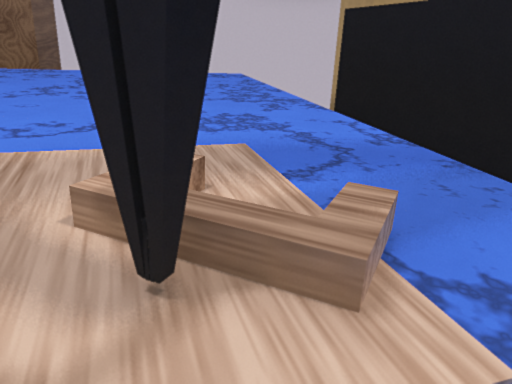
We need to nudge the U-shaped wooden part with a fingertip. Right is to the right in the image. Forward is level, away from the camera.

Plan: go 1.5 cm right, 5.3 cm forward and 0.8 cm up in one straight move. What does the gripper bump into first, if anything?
The U-shaped wooden part
